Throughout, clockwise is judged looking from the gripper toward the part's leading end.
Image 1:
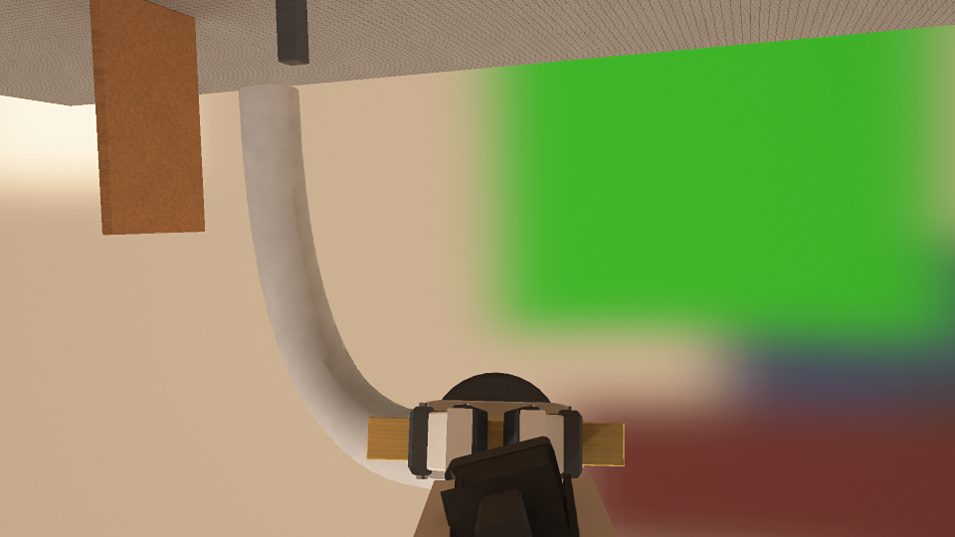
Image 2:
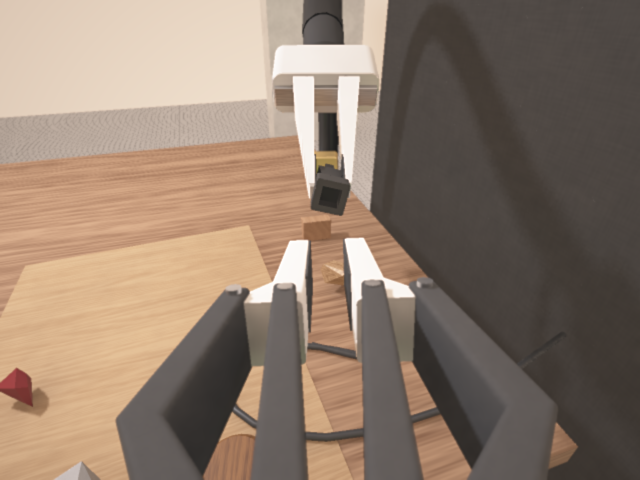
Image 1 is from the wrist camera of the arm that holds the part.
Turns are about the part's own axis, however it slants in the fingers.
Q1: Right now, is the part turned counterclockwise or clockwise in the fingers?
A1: counterclockwise
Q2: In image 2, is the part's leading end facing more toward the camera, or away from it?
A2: toward
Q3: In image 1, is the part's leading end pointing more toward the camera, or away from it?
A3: away
